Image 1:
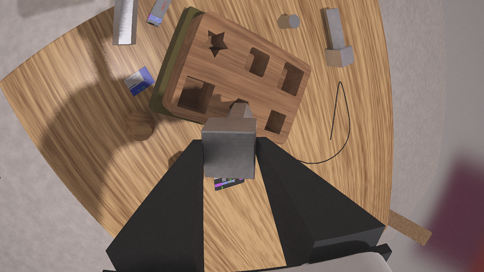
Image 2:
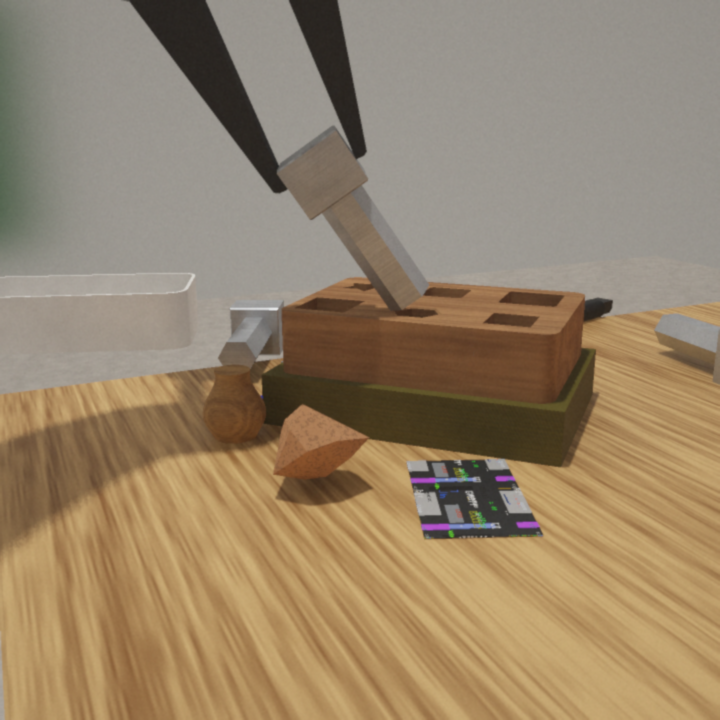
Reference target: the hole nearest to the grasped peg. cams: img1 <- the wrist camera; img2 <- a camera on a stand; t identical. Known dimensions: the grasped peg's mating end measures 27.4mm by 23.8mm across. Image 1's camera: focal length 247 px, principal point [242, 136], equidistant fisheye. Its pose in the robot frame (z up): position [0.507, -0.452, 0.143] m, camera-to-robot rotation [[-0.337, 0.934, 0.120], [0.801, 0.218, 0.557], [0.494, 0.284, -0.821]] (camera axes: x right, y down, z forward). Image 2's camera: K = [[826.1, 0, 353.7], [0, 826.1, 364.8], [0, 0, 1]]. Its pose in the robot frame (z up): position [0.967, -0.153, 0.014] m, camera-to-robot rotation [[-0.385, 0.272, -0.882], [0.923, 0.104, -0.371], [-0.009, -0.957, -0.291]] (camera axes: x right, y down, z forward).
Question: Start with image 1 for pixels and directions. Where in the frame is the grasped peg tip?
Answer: [240, 113]
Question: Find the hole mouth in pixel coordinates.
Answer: [240, 110]
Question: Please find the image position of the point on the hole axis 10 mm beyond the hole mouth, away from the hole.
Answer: [244, 111]
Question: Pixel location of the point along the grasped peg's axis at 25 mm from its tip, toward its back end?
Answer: [238, 120]
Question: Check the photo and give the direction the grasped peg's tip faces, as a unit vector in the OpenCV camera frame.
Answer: [0.08, -0.38, 0.92]
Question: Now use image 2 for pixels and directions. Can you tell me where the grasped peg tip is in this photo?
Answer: [409, 297]
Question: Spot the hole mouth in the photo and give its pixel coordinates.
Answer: [416, 311]
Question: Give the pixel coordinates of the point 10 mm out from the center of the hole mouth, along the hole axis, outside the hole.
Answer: [417, 295]
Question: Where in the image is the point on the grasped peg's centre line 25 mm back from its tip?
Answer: [386, 263]
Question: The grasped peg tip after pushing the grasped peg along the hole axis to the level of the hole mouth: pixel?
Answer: [409, 312]
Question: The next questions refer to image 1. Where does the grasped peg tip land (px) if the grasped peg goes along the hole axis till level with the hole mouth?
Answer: [236, 111]
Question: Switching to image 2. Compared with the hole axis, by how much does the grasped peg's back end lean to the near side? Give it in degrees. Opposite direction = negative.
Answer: 7.2
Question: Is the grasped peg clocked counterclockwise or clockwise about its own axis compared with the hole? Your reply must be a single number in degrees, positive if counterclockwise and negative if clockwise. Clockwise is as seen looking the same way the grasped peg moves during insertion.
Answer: 23.9
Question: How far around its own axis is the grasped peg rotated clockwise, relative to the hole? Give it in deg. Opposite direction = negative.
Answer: -23.9
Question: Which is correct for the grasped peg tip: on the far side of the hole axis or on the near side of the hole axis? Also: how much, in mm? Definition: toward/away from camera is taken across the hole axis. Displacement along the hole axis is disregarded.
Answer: 1.5 mm to the near side
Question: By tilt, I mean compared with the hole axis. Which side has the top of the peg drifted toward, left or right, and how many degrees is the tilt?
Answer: Left, 33.6°
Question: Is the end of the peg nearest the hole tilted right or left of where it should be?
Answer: right
